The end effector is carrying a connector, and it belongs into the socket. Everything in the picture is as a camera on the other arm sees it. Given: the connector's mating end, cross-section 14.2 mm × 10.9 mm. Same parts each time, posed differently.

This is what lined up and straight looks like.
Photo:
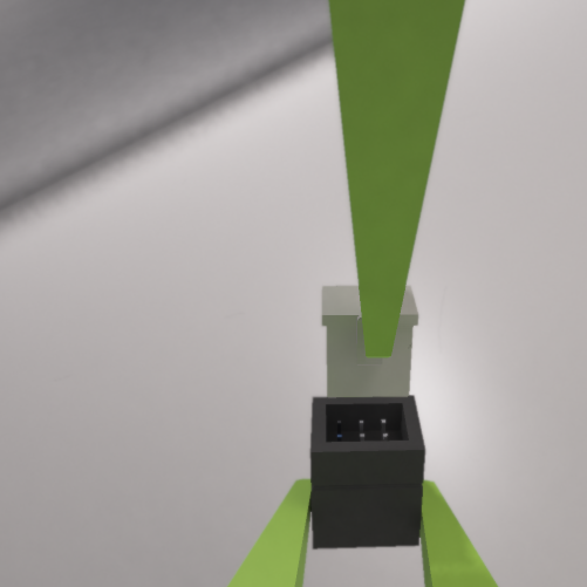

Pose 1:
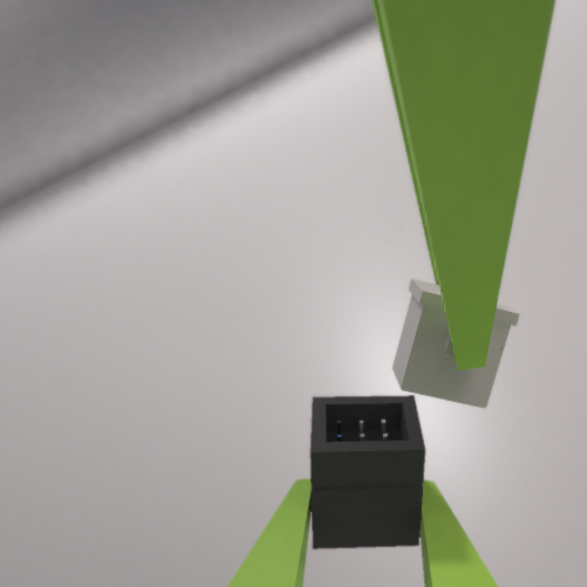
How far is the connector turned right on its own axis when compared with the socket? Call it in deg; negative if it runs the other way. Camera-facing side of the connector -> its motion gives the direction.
0
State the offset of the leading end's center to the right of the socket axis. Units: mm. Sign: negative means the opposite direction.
12.1
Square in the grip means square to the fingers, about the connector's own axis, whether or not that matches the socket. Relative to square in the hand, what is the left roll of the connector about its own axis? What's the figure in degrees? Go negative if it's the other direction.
5
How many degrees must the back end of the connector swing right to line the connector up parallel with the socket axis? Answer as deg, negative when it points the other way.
-12
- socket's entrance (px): (365, 421)
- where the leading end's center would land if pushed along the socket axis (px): (432, 452)
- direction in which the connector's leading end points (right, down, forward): [-0.25, 0.95, 0.17]

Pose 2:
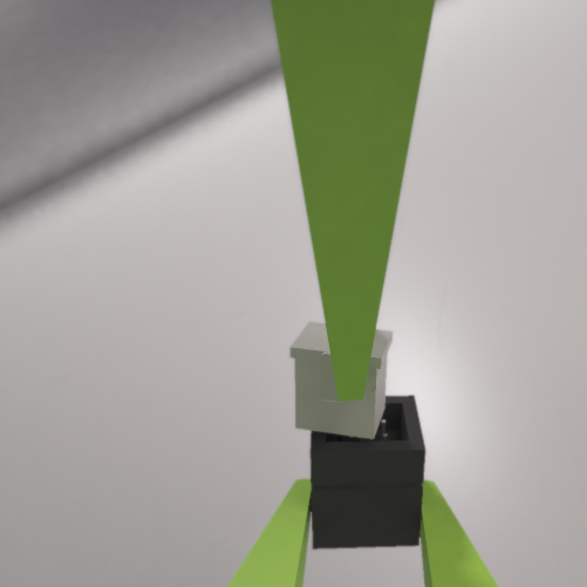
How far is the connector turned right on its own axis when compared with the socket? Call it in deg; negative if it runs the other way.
-15
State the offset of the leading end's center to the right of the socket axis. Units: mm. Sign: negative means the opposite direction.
-4.5
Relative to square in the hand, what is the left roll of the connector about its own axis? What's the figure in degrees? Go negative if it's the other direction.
15
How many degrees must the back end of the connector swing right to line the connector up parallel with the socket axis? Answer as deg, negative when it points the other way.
-1
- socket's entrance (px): (365, 421)
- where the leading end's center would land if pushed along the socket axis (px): (341, 423)
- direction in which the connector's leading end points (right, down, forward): [-0.04, 0.93, 0.36]

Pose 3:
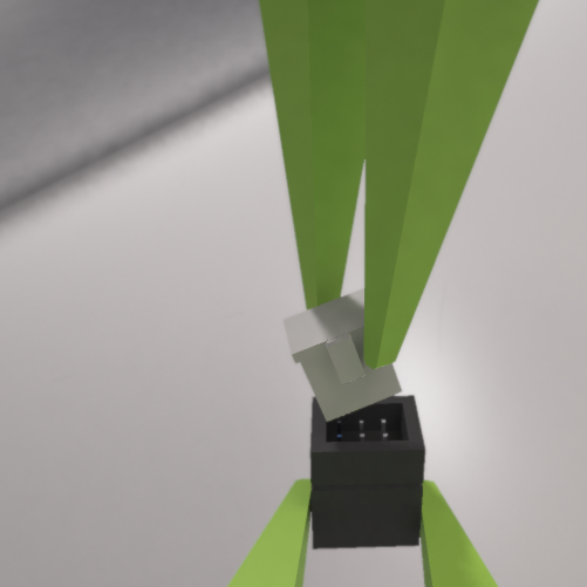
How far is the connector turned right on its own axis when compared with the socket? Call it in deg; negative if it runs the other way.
10
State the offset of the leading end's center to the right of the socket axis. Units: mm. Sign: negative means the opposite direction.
-1.4
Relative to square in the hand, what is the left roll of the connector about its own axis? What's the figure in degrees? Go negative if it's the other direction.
24
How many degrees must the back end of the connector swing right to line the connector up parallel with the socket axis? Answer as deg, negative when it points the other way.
18
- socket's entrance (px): (365, 421)
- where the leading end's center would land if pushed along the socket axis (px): (358, 419)
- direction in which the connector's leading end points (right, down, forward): [0.28, 0.81, 0.52]
